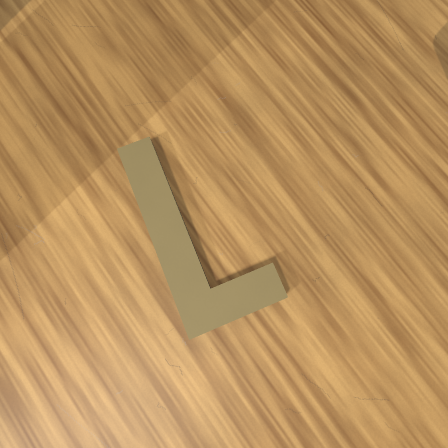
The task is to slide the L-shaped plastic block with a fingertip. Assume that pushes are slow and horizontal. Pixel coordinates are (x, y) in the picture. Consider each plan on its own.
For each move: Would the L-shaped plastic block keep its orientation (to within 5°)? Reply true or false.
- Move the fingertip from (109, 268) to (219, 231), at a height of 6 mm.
false
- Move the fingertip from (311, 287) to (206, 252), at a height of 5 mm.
false
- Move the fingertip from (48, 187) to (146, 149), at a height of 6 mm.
false
